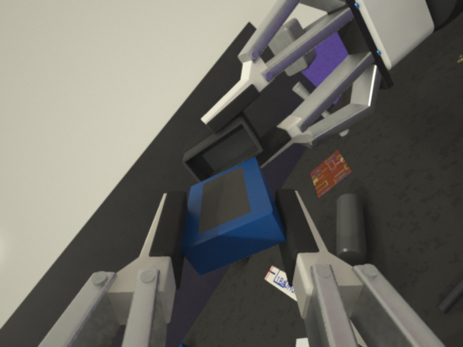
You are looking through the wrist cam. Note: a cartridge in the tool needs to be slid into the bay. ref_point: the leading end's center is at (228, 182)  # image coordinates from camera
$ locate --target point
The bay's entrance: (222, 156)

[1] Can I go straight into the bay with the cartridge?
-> Not yet. Turn the cartridge 8 degrees counterclockwise, as seen from its back end. Shift the cartridge 3.0 mm left and 5.9 mm toward the camera. Then guide it straight in.
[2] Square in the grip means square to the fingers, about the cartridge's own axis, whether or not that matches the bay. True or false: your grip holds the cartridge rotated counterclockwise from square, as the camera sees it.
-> True
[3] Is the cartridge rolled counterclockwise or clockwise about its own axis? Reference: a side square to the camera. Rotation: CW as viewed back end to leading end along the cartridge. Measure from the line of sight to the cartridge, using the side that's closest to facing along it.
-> Counterclockwise
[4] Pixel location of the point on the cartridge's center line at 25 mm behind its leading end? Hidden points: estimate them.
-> (230, 206)
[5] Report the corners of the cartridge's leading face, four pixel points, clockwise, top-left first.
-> (192, 186), (254, 157), (264, 179), (205, 206)
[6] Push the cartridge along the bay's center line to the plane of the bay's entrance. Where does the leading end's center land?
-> (227, 164)
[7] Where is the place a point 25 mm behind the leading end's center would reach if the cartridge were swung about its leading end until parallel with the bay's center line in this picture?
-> (230, 206)
